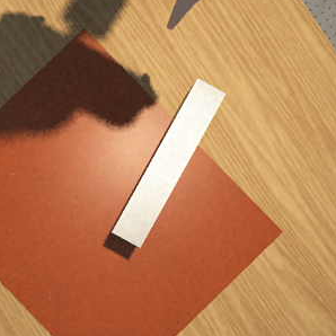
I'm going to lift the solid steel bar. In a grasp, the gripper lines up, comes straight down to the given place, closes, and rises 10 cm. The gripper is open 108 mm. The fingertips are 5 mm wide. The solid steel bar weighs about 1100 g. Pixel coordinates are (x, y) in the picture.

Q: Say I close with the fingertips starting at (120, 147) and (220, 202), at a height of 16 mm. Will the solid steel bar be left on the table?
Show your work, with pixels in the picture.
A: Way in: clear.
The fingers overlap it by 14 mm from their tips.
Width at the pads: 28 mm
Once gripped, the pads press on it head-on.
Weight: about 1100 g
Center of mass: (164, 166), 5 mm horizontally from the middle of where it's gripped
The pads can hold that.
Answer: No
